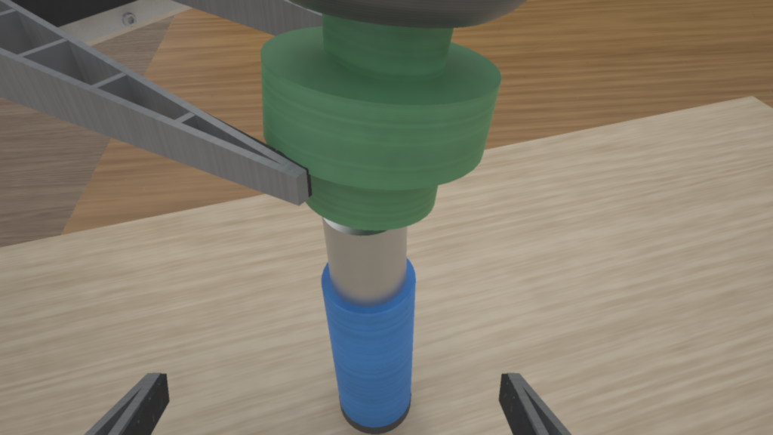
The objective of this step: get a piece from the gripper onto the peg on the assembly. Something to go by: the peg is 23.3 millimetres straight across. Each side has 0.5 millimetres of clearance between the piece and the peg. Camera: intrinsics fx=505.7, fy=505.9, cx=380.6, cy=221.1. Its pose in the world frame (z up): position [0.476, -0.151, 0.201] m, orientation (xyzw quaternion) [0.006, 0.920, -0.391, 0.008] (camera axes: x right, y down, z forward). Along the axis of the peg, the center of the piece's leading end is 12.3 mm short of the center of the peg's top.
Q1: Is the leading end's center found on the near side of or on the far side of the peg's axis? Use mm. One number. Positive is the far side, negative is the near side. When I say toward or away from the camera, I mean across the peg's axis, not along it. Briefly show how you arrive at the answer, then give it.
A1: Leading end at (368, 191), peg at (364, 204)
Gap along the axis ≈ 12.3 mm
Pushed straight on, it lands at (370, 228)
Its miss has a component of 24.0 px to the near side
Scale that way ≈ 2.63 px/mm
Offset = 24.0 / 2.63 = 9.1 mm
Final answer: -9.1
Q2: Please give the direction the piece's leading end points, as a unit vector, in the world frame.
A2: [0.12, 0.16, -0.98]
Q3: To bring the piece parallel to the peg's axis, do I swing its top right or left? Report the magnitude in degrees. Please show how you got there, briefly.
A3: Leading end at (368, 191)
30 mm back along its center line: (381, 67)
If it were straight, that would be at (363, 76)
The difference has a component of 19.3 px right
At about 4.98 px/mm, that's 19.3 / 4.98 = 3.9 mm
Its top leans asin(3.9 / 30) = 7° that way, so its leading end points left
Final answer: left, 7°
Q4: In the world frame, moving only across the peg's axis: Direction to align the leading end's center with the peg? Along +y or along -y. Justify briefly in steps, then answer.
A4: Move right ≈ -1.3 mm, along [-1.00, -0.05, 0.00]
Move to the far side ≈ 9.2 mm, along [0.05, -1.00, 0.00]
y: -1.3 × -0.05 + 9.2 × -1.0 = -9.1 mm
Final answer: -y
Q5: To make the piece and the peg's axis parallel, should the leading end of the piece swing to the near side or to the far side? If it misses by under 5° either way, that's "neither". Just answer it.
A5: far side
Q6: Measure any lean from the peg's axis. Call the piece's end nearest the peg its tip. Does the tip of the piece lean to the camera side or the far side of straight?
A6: It leans to the camera side, by 9°.
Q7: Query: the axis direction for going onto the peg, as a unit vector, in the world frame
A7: [0.00, 0.00, -1.00]
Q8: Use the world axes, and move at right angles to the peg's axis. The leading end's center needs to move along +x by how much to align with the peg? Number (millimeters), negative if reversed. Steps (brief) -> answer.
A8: Move right ≈ -1.3 mm, along [-1.00, -0.05, 0.00]
Move to the far side ≈ 9.2 mm, along [0.05, -1.00, 0.00]
x: -1.3 × -1.0 + 9.2 × 0.05 = 1.8 mm
Final answer: 1.8
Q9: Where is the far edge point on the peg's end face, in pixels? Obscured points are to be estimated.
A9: (363, 177)
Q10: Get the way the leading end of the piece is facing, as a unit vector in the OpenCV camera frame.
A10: [-0.10, 0.82, 0.57]
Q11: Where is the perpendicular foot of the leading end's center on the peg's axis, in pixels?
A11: (362, 168)
